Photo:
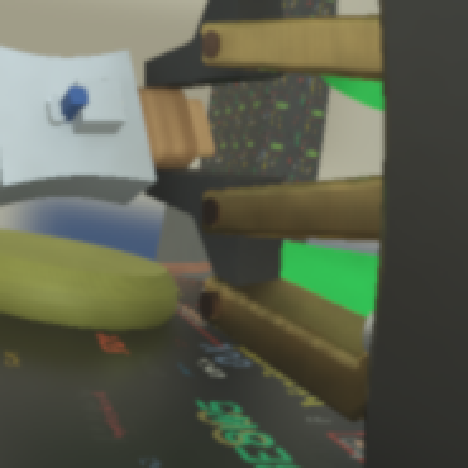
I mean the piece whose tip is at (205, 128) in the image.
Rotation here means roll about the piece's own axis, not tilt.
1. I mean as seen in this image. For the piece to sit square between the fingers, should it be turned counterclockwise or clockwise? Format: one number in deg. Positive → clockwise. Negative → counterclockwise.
25
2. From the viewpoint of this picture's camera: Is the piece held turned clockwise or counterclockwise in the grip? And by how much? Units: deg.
Counterclockwise, 25 deg
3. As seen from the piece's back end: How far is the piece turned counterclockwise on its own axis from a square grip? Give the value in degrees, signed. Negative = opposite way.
25
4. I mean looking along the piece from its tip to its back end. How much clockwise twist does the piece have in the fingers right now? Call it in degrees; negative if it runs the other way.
25
